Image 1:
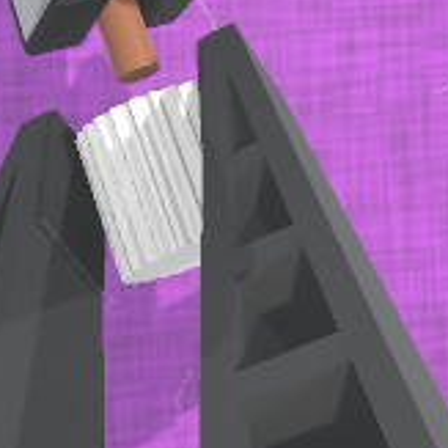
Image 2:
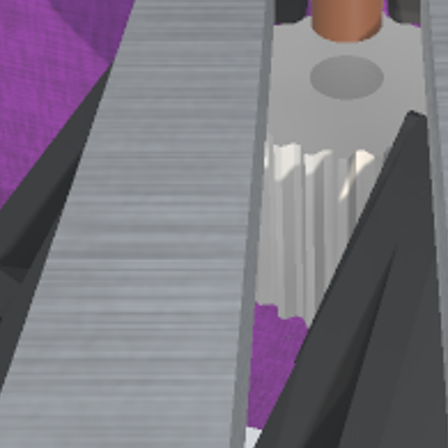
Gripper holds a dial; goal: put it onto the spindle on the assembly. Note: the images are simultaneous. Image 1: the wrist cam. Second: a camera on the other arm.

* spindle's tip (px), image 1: [138, 74]
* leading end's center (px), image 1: [152, 113]
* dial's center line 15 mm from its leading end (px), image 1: [193, 226]
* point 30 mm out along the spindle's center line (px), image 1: [220, 302]
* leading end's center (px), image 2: [346, 77]
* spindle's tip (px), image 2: [346, 22]
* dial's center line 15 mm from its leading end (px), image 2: [346, 215]
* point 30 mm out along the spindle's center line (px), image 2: [345, 294]
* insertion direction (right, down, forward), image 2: [0.00, -0.88, -0.47]
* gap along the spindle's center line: 5.5 mm
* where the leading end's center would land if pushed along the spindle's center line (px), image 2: [346, 22]
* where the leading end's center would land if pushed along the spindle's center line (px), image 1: [138, 74]
